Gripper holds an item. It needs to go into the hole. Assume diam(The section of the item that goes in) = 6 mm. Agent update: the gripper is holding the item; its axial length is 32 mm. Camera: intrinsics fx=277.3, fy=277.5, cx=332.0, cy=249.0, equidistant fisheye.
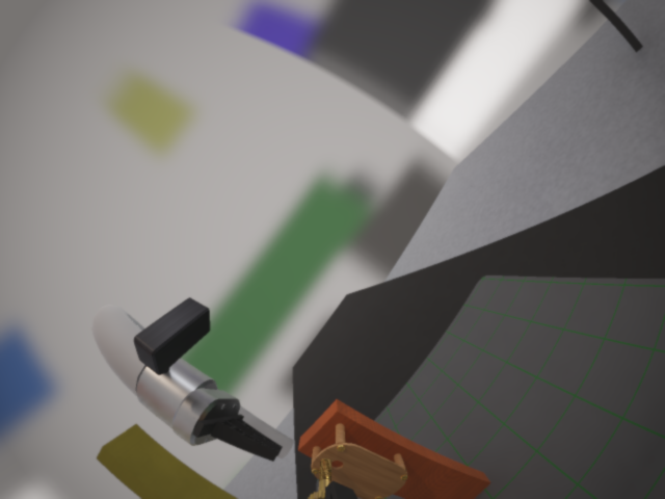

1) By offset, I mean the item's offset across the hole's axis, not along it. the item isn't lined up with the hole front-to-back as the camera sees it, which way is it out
forward, toward the camera
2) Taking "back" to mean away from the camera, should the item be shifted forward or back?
back
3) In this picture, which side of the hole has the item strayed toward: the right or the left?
It has strayed toward the left.
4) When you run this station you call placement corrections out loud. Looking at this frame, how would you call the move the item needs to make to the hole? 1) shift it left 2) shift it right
2
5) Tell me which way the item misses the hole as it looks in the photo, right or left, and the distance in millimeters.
Left, 5.7 millimeters
